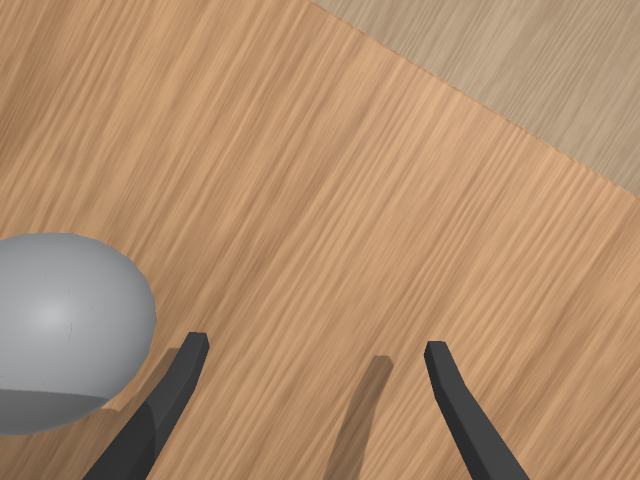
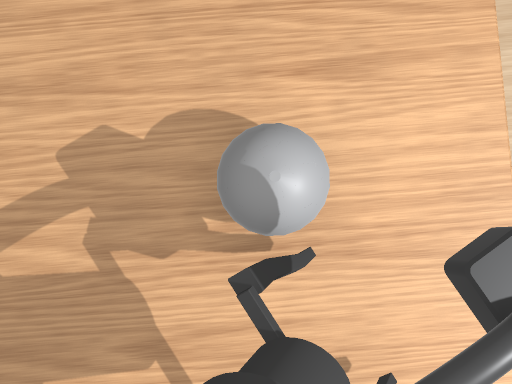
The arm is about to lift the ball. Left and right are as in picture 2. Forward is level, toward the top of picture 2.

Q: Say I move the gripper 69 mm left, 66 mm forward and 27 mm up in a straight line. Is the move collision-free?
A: No
